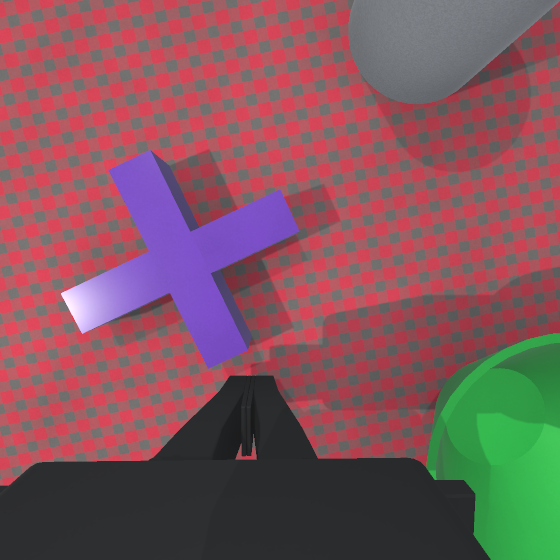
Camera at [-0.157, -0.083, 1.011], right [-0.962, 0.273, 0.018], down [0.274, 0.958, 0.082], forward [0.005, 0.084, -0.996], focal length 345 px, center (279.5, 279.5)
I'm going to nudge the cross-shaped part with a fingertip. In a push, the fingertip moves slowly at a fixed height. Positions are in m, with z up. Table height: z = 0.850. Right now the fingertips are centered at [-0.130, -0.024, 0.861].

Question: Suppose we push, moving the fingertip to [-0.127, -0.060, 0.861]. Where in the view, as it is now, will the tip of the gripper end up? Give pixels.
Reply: [222, 320]

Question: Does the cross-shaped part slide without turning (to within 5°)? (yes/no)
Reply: yes

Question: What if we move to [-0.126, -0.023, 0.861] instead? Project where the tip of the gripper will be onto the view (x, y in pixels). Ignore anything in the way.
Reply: [243, 399]
